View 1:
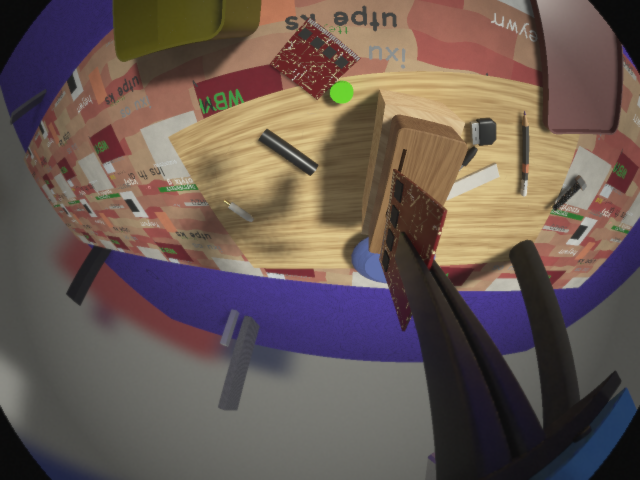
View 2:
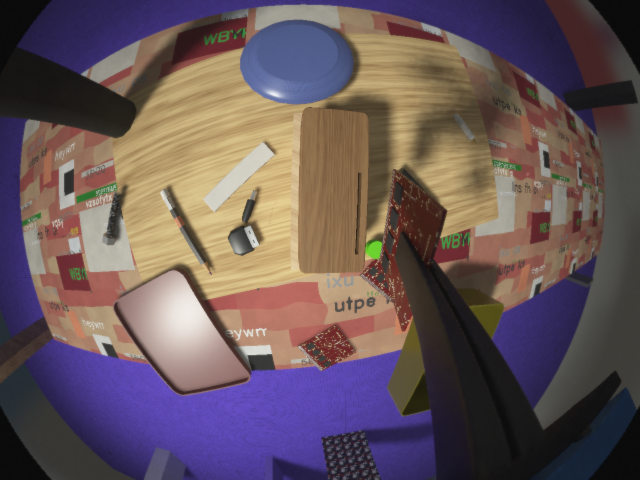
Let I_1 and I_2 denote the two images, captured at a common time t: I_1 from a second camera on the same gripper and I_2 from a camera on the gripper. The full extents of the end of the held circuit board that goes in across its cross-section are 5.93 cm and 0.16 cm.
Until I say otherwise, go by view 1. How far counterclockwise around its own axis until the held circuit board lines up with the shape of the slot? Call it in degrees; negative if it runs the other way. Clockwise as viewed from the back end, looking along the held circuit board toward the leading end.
-1
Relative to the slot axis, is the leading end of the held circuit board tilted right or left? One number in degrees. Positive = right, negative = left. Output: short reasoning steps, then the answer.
Leading end at (387, 218)
20 mm back along its center line: (396, 234)
If it were straight, that would be at (389, 243)
The difference has a component of 8.6 px right
At about 1.88 px/mm, that's 8.6 / 1.88 = 4.6 mm
Its back end leans asin(4.6 / 20) = 13° that way, so its leading end points left
Final answer: -13
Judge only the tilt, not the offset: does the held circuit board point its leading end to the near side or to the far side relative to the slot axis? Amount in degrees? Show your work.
Leading end at (387, 218)
20 mm back along its center line: (396, 234)
If it were straight, that would be at (389, 243)
The difference has a component of 7.0 px to the near side
At about 1.26 px/mm, that's 7.0 / 1.26 = 5.6 mm
Its back end leans asin(5.6 / 20) = 16° that way, so its leading end points to the far side
Final answer: Far side, 16 deg
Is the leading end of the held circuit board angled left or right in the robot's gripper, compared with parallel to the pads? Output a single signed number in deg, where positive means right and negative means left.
0
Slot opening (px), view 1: (395, 187)
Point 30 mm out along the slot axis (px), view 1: (399, 215)
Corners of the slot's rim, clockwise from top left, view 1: (403, 148), (407, 149), (387, 217), (384, 217)
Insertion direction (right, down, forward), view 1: [0.16, -0.75, 0.64]
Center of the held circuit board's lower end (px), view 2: (387, 218)
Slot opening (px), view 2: (358, 213)
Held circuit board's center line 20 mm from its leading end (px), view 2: (396, 234)
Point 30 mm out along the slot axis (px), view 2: (373, 217)
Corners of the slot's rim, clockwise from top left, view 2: (358, 172), (361, 172), (358, 254), (354, 254)
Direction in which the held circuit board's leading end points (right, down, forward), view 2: [0.02, -0.50, 0.87]
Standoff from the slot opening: 33.4 mm
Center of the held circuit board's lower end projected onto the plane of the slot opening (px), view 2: (368, 214)
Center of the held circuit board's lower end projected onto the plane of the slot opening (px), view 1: (384, 185)
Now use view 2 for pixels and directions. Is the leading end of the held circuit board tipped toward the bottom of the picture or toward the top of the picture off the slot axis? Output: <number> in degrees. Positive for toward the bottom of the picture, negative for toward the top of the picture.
-21
